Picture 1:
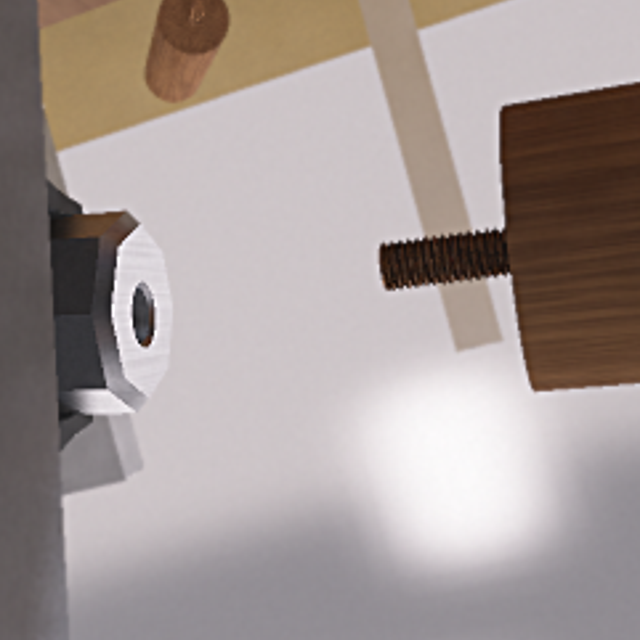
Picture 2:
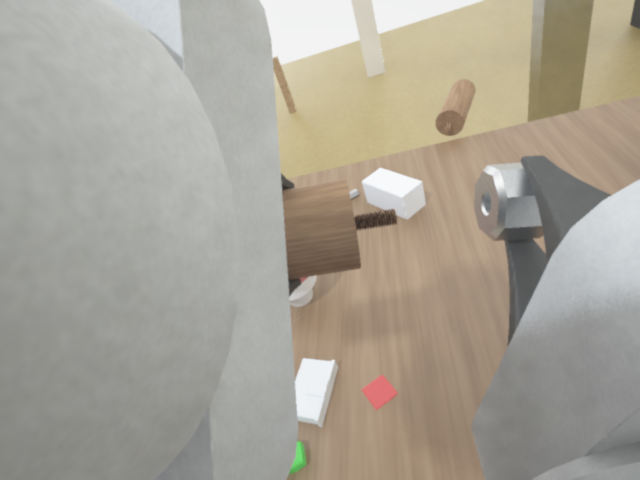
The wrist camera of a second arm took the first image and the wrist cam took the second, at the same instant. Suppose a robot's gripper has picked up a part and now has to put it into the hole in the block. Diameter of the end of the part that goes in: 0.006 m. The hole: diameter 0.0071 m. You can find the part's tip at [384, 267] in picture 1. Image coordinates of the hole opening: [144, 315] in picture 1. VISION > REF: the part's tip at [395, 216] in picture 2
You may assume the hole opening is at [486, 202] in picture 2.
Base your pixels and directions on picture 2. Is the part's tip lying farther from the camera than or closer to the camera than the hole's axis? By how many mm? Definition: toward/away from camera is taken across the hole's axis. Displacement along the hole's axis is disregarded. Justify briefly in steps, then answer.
Picture 2: tip at [395, 216], hole at [486, 202]
Picture 1: tip at [384, 267], hole at [144, 315]
Let g be the gap along the axis, d the offset away from picture 2's camera, and s the offset downward in picture 2
s ≈ 2.5 mm
In picture 2 it looks 28.9 mm out along the axis: 0.93 g + 0.36 d = 28.9
In picture 1 it looks -4.3 mm across the axis (down is positive): -0.64 d - 0.77 s = -4.3
Solving: g = 29.6 mm, d = 3.7 mm
So: Farther, 3.7 mm
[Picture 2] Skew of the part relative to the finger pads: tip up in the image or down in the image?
Up
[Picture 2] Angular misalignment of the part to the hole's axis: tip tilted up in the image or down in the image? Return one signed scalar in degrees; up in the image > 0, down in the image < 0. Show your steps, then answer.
Tip at [395, 216]
30 mm back along its center line: [310, 231]
If it were straight, that would be at [309, 222]
The difference has a component of 8.7 px down in the image
At about 2.85 px/mm, that's 8.7 / 2.85 = 3.1 mm
Its rear end leans asin(3.1 / 30) = 6° that way, so its tip points up in the image
So: 6
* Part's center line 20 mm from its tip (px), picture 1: [568, 243]
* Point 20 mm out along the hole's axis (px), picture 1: [302, 308]
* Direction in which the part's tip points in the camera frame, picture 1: [-0.91, 0.10, 0.40]
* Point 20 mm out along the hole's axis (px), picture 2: [425, 207]
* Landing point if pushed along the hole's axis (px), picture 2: [481, 210]
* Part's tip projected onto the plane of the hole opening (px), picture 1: [146, 280]
